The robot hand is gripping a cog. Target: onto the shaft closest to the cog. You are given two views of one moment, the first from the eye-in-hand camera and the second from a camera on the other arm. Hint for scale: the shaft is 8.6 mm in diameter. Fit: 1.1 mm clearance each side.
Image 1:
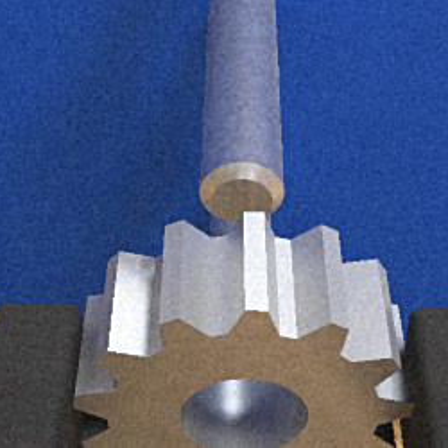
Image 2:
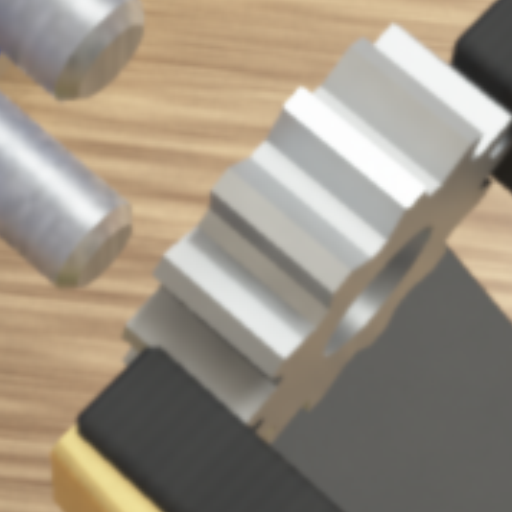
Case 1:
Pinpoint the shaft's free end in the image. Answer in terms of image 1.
(241, 201)

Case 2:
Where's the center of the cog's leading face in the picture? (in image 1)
(242, 318)

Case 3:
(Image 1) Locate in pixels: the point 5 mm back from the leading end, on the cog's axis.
(243, 368)

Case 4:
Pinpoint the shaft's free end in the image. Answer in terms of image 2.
(111, 61)

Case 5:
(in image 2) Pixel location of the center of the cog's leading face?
(264, 195)

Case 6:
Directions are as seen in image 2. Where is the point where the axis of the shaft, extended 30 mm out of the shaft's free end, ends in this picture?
(462, 357)

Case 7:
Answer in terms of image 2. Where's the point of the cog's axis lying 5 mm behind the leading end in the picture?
(323, 244)

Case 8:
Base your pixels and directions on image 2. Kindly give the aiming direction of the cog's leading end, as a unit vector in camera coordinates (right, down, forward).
[-0.74, -0.60, 0.31]

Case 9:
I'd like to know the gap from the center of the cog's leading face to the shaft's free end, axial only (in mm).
13.5 mm

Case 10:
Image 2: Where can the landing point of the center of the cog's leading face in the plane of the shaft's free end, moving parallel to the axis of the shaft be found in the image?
(112, 66)

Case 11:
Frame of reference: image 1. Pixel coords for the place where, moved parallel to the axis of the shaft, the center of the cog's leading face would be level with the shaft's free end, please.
(242, 207)

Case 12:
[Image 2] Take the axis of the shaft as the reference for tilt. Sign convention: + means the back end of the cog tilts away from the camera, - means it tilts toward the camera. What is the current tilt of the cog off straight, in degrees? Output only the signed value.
+2

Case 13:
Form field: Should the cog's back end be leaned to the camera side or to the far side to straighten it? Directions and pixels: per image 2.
The back end should be leaned 2° to the camera side.

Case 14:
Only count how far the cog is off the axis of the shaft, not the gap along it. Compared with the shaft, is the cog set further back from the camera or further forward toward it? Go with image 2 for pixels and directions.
Further back
